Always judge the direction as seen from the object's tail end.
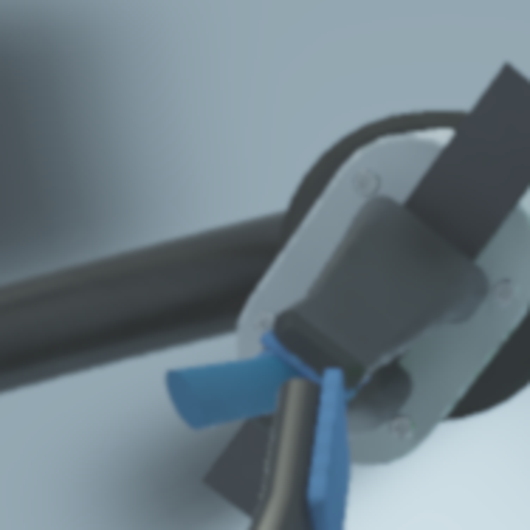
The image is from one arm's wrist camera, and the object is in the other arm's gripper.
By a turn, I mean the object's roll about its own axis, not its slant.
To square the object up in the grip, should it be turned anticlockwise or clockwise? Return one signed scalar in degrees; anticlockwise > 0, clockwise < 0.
-24
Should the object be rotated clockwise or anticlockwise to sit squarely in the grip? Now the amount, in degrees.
24° clockwise
